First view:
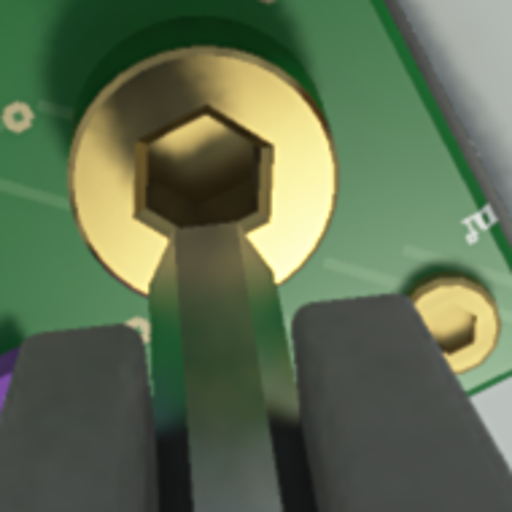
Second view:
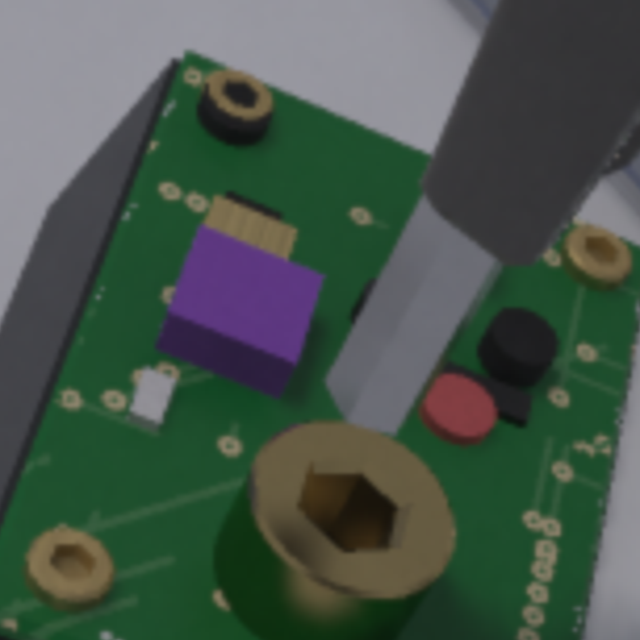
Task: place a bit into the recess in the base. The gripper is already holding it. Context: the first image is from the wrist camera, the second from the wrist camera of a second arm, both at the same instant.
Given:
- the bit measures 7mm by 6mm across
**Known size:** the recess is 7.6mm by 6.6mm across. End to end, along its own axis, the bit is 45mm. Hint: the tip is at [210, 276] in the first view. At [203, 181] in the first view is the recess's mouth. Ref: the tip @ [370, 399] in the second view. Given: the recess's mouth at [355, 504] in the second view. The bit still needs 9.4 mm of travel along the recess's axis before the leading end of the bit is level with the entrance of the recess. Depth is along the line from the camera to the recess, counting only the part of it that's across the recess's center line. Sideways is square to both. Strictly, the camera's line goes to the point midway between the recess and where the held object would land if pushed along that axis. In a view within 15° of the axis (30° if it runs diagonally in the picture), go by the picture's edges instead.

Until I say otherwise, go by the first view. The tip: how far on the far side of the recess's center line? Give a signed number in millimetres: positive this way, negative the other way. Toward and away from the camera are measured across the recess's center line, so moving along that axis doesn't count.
3
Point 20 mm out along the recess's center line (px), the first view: [215, 283]
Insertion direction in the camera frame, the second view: [-0.36, 0.49, 0.79]
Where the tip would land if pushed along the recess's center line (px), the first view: [205, 228]
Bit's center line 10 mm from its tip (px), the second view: [422, 305]
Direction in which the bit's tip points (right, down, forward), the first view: [0.02, -0.25, 0.97]
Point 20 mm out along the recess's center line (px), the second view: [457, 327]
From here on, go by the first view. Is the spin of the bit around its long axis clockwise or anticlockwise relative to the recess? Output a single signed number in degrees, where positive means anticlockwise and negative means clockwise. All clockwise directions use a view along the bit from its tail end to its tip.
-21
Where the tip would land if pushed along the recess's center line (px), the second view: [325, 479]
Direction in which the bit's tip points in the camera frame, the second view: [-0.36, 0.49, 0.79]
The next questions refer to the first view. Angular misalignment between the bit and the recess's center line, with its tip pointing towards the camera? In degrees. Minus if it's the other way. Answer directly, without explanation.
0
